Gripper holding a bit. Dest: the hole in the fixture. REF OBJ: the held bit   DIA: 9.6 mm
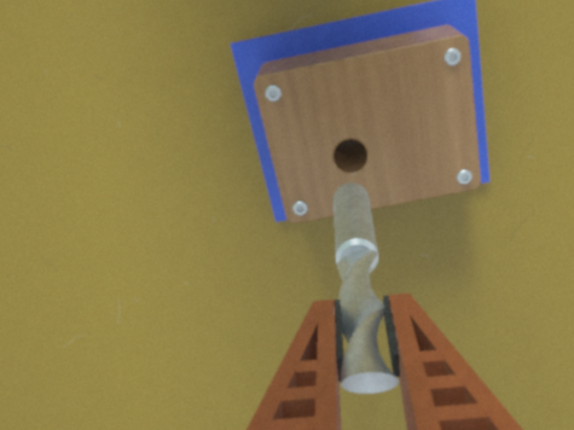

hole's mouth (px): (350, 156)
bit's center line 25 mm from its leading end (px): (354, 237)
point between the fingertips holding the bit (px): (362, 308)
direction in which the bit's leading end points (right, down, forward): [-0.03, -0.53, 0.85]
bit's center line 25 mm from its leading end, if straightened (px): (355, 234)

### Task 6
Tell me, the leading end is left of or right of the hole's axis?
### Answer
left

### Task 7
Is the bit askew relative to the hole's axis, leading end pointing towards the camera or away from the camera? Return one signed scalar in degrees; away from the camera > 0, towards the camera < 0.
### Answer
-1

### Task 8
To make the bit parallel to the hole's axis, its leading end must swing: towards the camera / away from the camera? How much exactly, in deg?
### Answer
1 deg away

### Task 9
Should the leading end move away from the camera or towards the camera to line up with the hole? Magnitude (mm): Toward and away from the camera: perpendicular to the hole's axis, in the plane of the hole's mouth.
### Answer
0.0 mm
